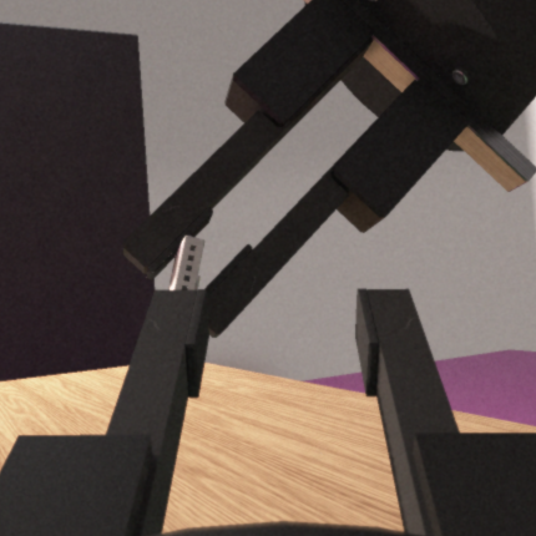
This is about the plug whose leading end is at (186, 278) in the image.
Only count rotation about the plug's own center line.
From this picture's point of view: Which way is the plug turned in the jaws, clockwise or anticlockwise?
anticlockwise

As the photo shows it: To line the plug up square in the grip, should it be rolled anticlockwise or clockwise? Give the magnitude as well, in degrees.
32 degrees clockwise
